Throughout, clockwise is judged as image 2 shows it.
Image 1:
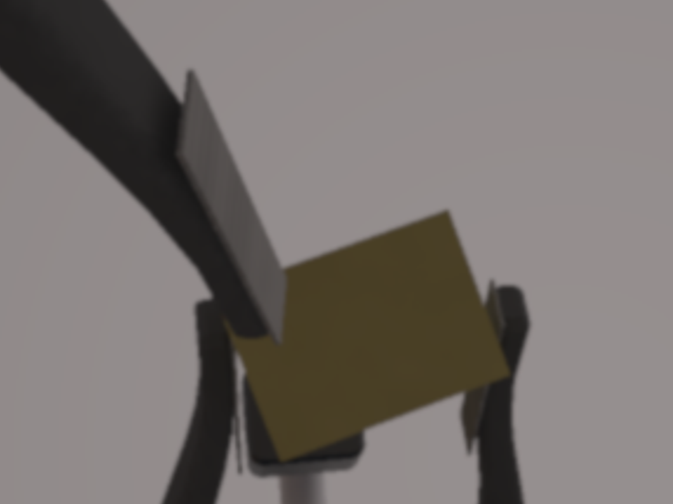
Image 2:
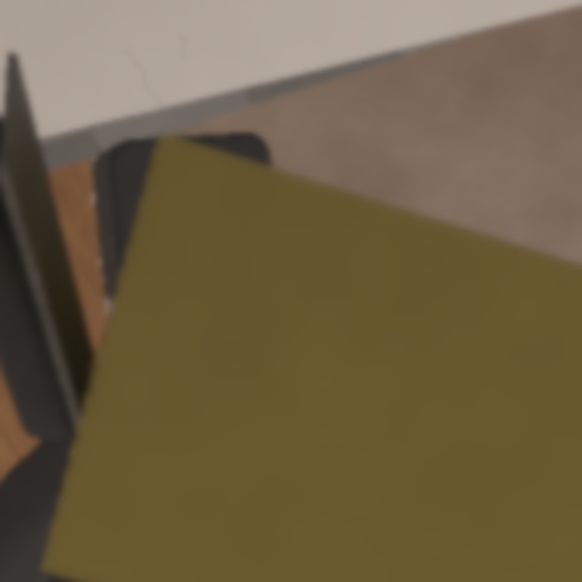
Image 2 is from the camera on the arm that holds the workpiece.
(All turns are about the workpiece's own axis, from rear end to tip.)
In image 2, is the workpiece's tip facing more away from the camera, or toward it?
away
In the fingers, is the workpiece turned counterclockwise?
no
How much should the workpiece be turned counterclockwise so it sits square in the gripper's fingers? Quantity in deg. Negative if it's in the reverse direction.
17.0
